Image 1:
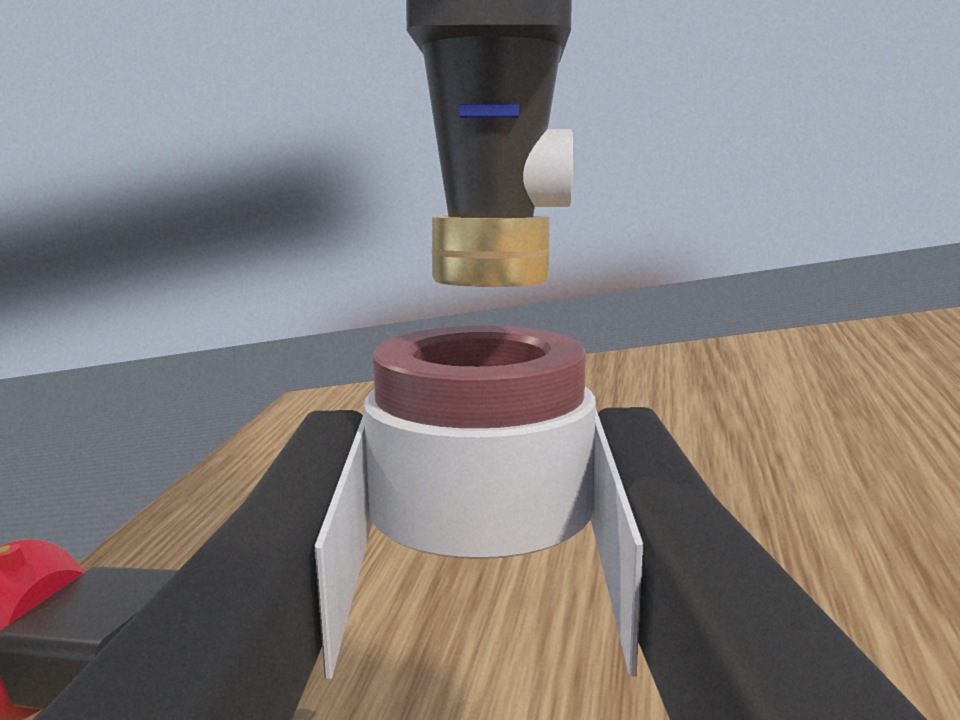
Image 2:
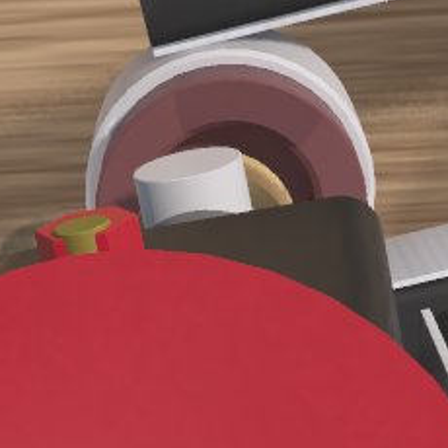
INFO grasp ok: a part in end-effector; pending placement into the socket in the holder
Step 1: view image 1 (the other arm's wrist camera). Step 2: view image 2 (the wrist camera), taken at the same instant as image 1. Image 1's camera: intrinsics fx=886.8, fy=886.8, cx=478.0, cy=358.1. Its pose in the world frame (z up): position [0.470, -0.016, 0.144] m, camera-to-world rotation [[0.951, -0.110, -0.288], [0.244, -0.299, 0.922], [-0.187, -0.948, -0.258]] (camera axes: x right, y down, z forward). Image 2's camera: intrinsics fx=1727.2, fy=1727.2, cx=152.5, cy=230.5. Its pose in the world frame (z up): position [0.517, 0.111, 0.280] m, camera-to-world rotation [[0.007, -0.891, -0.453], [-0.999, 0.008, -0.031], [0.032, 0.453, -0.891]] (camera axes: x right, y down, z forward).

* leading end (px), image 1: [490, 281]
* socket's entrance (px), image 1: [479, 347]
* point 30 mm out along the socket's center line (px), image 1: [476, 123]
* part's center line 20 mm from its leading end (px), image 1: [491, 130]
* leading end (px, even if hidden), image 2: [218, 223]
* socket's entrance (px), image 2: [231, 210]
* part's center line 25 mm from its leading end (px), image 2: [202, 307]
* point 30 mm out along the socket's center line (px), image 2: [238, 305]
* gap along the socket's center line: 9.1 mm
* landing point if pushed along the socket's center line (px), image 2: [216, 198]
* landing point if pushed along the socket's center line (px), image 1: [490, 345]

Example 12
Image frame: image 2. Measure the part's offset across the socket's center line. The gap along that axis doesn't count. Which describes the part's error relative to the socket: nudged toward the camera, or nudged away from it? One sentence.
It's nudged toward the camera.

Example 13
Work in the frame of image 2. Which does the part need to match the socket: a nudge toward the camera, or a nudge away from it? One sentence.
It needs a nudge away from the camera.

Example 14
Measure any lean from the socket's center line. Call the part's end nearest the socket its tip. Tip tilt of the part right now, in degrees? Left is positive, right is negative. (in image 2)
-4°

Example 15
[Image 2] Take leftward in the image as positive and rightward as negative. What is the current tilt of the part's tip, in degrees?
-4°

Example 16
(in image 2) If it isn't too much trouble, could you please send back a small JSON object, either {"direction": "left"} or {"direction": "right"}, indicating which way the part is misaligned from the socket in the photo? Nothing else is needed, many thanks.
{"direction": "left"}

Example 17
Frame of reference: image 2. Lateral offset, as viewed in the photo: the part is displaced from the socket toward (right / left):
Left
